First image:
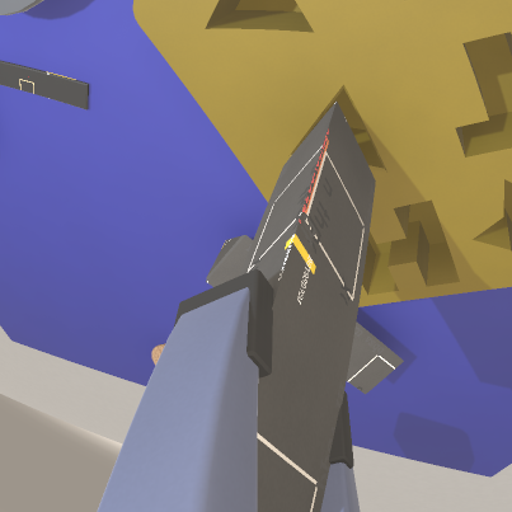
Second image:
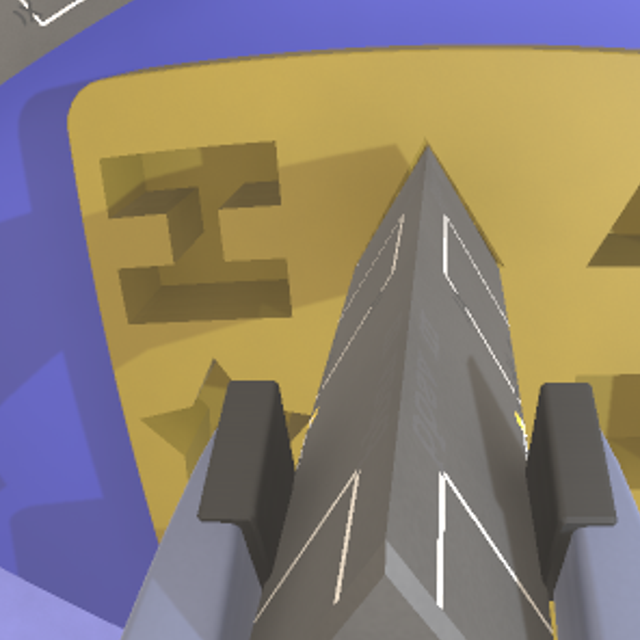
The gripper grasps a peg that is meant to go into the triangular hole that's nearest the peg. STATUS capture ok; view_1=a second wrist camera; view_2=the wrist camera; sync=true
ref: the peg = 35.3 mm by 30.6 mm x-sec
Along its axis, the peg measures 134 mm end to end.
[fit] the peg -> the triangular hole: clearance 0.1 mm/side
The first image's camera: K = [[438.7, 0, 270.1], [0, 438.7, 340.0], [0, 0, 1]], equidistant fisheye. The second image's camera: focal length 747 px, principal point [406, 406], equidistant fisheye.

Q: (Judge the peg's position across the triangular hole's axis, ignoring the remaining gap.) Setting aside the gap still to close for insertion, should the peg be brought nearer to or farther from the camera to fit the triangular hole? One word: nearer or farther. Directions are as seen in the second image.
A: farther
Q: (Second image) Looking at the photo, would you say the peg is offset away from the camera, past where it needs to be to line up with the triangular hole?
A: No
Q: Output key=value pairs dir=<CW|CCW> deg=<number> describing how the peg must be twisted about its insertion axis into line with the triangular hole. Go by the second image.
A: dir=CCW deg=2
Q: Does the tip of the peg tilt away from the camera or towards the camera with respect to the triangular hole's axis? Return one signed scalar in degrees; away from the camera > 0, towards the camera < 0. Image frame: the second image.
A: -2
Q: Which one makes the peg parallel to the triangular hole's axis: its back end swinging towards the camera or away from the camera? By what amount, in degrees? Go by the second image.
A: 2° towards
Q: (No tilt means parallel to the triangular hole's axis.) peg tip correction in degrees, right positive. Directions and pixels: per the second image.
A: -2
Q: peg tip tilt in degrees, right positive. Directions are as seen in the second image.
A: 2
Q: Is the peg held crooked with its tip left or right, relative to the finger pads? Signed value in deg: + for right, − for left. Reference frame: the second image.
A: 2
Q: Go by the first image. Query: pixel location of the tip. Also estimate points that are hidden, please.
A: [332, 148]
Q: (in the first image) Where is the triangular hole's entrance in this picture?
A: [339, 138]
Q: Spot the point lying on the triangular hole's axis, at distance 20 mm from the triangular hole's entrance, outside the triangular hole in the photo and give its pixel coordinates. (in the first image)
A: [330, 165]
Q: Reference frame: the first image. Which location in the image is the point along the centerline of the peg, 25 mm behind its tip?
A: [321, 187]
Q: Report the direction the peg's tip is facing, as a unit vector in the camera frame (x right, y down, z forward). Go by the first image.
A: [0.24, -0.81, 0.53]
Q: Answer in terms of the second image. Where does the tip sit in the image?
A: [427, 226]
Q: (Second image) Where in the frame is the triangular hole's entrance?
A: [427, 226]
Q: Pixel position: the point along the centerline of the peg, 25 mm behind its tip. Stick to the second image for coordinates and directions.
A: [424, 263]
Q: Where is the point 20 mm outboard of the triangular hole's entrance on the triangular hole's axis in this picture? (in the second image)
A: [428, 250]
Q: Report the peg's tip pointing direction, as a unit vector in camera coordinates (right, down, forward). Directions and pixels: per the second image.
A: [0.05, -0.53, 0.85]
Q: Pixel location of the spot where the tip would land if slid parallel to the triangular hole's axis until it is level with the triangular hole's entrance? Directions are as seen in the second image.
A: [427, 219]
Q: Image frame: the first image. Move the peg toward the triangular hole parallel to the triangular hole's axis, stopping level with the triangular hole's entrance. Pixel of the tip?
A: [335, 140]
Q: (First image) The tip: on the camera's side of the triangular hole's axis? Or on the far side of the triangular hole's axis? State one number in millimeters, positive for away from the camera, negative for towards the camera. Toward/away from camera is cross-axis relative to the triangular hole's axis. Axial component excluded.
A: 1.3
